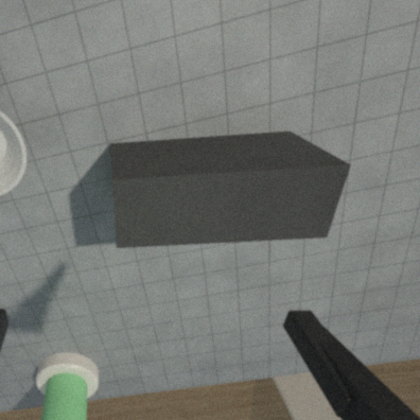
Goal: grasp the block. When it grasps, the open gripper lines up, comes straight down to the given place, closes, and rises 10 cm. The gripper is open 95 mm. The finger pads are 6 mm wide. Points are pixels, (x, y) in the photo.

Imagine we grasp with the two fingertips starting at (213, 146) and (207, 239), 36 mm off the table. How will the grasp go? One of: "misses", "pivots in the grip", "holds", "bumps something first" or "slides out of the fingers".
holds
